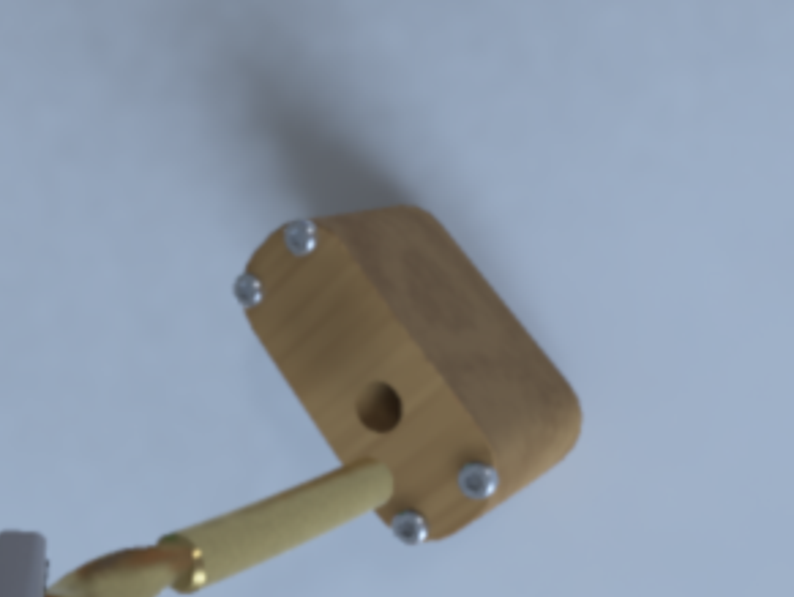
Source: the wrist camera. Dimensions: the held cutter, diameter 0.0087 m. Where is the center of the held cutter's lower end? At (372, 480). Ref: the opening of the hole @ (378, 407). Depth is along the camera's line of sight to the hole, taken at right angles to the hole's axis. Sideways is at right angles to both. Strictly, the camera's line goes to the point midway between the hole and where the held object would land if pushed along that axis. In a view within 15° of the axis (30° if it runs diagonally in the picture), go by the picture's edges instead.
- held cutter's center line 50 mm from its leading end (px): (141, 577)
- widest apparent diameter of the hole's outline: 53 px
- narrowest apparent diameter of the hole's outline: 46 px
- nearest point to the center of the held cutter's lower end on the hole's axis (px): (326, 427)
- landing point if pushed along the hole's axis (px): (422, 455)
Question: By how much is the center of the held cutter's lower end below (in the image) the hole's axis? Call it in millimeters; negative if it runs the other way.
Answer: 11.3
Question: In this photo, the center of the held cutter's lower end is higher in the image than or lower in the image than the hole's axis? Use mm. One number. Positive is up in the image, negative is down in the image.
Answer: -11.3
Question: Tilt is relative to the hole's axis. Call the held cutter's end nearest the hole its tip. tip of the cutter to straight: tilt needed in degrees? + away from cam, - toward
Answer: -2°
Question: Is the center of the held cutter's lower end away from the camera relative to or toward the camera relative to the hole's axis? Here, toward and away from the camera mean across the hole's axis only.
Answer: toward
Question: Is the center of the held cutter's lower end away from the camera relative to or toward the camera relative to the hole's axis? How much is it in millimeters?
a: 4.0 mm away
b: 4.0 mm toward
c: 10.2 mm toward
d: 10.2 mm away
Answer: b
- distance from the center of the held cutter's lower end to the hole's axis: 12.0 mm
